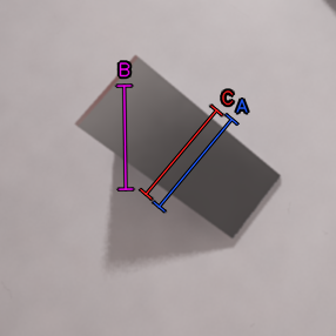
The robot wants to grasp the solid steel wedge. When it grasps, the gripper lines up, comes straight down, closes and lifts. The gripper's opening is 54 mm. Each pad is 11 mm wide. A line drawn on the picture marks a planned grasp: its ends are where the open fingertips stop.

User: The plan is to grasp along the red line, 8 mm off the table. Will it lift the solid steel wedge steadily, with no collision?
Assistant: Yes
